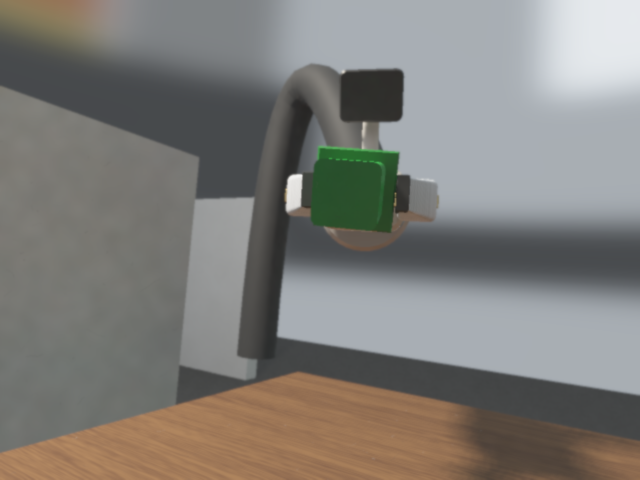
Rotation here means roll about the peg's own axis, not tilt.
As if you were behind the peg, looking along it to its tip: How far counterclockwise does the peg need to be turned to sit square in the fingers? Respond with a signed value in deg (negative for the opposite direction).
-3

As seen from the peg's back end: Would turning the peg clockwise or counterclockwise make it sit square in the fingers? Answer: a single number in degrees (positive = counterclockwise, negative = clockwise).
-3
